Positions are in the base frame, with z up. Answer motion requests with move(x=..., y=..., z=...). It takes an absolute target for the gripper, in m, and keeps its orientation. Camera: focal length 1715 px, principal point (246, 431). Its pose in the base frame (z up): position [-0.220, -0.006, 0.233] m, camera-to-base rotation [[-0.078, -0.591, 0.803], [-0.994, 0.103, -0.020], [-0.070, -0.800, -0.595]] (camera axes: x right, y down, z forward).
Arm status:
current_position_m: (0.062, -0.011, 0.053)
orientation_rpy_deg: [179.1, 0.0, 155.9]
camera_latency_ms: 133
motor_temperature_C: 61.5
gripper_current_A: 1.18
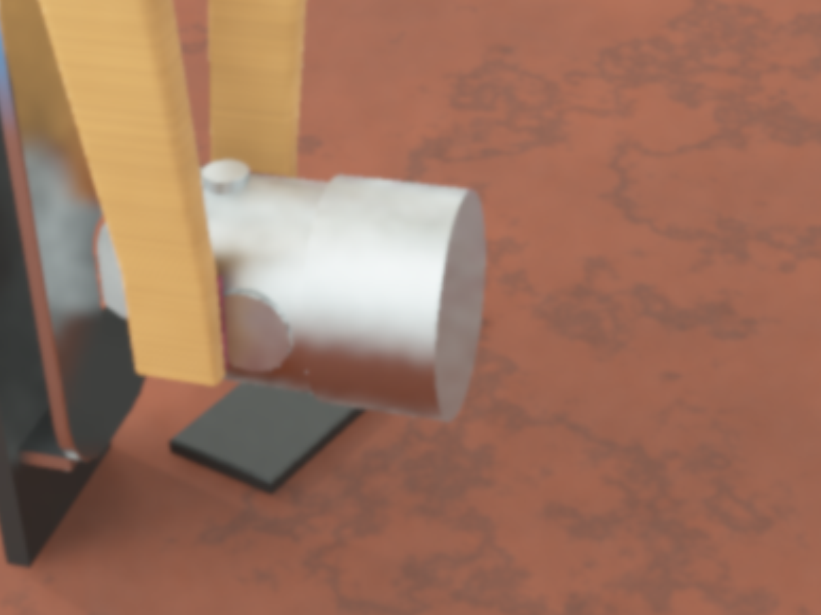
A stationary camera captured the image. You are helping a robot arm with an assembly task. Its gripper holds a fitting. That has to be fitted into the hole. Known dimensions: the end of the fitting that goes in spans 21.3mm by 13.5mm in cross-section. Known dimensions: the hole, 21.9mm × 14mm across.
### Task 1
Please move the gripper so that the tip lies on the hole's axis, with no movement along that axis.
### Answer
move(x=0.063, y=-0.012, z=0.052)
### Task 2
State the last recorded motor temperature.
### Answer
61.5 C
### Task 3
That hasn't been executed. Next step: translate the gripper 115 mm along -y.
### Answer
move(x=0.062, y=-0.126, z=0.053)
